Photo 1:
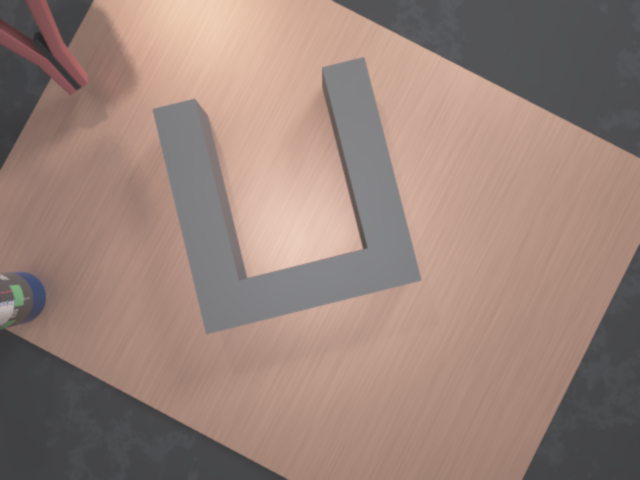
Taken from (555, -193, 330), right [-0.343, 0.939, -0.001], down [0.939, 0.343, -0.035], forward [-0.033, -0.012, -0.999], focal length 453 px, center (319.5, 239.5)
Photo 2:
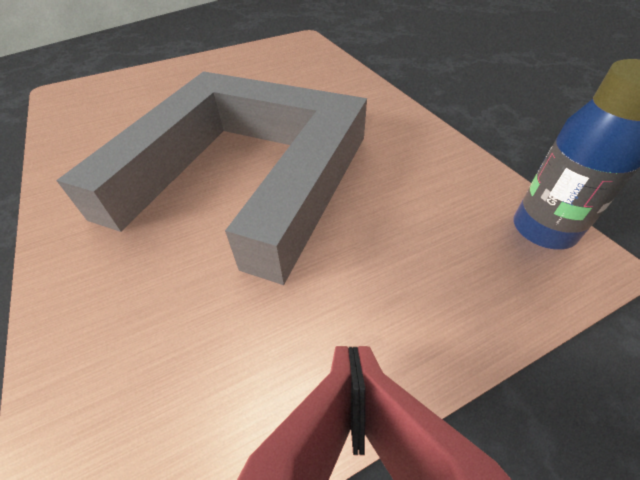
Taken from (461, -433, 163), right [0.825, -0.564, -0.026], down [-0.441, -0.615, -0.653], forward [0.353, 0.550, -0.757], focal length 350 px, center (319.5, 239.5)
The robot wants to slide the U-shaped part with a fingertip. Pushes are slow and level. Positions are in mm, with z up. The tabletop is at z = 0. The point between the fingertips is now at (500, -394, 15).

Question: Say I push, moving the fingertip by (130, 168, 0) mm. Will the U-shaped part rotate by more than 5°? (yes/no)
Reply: yes

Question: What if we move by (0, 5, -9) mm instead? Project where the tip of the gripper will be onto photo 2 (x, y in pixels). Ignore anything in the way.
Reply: (344, 369)

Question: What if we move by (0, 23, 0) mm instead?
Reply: (321, 329)

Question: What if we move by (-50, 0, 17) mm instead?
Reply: (236, 439)
